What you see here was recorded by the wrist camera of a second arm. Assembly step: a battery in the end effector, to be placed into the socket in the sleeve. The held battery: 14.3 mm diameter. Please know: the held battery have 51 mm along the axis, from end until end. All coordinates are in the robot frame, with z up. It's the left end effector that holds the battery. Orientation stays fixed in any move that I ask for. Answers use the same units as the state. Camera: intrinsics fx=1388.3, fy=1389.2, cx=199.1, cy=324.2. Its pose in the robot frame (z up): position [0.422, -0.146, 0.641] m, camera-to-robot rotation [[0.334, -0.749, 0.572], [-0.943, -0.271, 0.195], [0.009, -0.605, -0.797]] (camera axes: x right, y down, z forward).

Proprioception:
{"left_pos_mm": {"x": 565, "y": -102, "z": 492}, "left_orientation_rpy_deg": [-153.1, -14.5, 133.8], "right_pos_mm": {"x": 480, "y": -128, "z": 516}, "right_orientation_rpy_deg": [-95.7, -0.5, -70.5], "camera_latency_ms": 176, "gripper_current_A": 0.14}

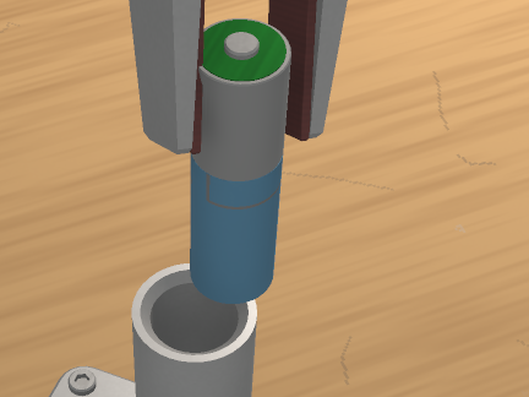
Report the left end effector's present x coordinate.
565
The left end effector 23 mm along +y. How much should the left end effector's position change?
{"x": 0, "y": 23, "z": 0}
